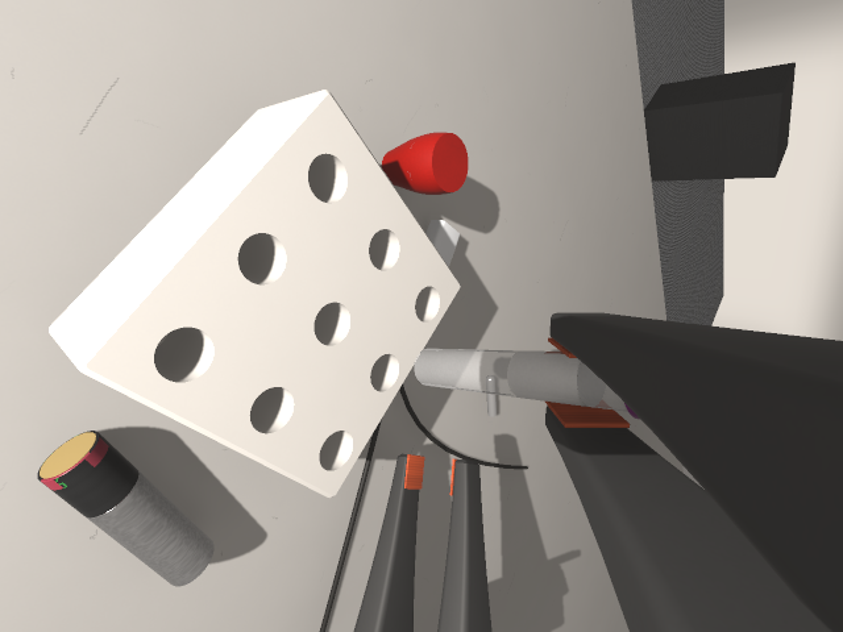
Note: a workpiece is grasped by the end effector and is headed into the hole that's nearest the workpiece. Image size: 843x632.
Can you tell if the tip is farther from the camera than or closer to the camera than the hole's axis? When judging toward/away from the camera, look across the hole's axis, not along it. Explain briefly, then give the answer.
Tip at (427, 366), hole at (385, 372)
Gap along the axis ≈ 23.6 mm
Pushed straight in, it lands at (382, 351)
Its miss has a component of 9.7 px closer to the camera
Scale that way ≈ 1.79 px/mm
Offset = 9.7 / 1.79 = 5.4 mm
=> closer

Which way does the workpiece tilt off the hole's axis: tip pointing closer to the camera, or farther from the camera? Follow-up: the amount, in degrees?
farther, 12°

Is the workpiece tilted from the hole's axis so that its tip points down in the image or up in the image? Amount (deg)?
down, 9°

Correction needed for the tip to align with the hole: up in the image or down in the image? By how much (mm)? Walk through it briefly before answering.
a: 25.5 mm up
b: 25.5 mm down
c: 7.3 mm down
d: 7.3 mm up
Tip at (427, 366), hole at (385, 372)
Gap along the axis ≈ 23.6 mm
Pushed straight in, it lands at (382, 351)
Its miss has a component of 18.8 px up in the image
Scale that way ≈ 2.56 px/mm
Offset = 18.8 / 2.56 = 7.3 mm
=> c
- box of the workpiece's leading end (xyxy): [413, 350, 439, 383]
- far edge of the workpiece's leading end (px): (439, 370)
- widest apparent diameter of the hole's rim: 39 px
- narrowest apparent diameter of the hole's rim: 27 px
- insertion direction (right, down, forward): [-0.71, -0.16, 0.68]
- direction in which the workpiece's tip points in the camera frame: [-0.62, 0.05, 0.79]
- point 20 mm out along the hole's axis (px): (421, 386)
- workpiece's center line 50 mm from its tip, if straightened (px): (558, 411)
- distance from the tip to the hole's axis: 9.1 mm
